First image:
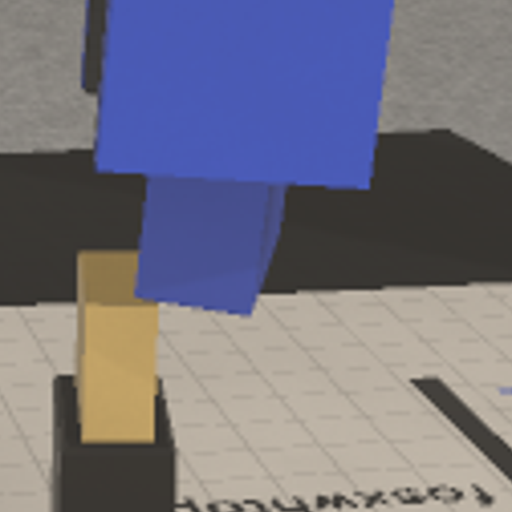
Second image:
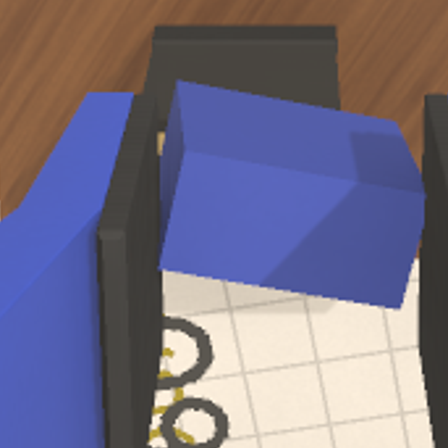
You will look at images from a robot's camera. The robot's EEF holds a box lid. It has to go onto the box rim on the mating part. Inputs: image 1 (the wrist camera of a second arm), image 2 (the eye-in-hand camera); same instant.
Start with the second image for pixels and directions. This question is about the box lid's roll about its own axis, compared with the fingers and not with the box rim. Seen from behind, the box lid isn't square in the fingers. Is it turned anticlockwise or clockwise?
clockwise

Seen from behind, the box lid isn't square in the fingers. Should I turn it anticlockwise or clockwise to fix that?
anticlockwise

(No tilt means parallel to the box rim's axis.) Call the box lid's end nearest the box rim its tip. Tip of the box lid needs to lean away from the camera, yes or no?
No

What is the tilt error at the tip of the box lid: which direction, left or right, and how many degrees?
Left, 6°

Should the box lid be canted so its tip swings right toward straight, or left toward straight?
Right

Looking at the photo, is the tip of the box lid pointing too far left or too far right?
It's pointing too far left.

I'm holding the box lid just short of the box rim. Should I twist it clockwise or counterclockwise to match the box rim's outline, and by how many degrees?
Counterclockwise, 13 degrees.

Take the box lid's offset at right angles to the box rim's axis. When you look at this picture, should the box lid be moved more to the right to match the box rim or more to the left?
left

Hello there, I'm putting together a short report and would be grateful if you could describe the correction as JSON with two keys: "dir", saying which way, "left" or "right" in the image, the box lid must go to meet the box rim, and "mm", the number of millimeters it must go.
{"dir": "left", "mm": 3.5}

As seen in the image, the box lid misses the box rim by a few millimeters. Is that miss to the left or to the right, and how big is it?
To the right, 3.5 mm

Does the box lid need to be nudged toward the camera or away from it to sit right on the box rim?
Away from it
